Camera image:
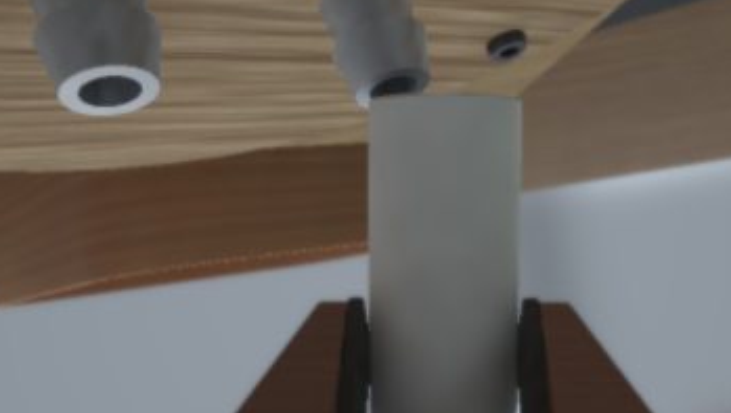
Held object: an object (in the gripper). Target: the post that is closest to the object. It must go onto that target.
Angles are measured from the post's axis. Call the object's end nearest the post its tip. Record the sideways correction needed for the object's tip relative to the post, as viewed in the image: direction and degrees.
Left, 18.4°
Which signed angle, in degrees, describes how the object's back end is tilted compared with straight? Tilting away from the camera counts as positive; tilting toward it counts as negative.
+17.9°
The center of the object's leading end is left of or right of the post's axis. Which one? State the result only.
Right
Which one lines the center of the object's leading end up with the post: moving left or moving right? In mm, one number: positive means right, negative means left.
-3.8
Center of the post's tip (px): (393, 89)
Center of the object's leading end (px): (444, 100)
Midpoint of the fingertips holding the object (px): (443, 323)
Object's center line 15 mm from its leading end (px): (443, 280)
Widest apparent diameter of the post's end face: 77 px
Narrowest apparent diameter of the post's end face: 34 px
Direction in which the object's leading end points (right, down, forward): [0.00, -1.00, -0.10]
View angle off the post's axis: 64.7 degrees
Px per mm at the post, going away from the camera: 5.2
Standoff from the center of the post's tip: 2.7 mm
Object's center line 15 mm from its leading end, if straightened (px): (501, 270)
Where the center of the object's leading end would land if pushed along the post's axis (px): (435, 71)
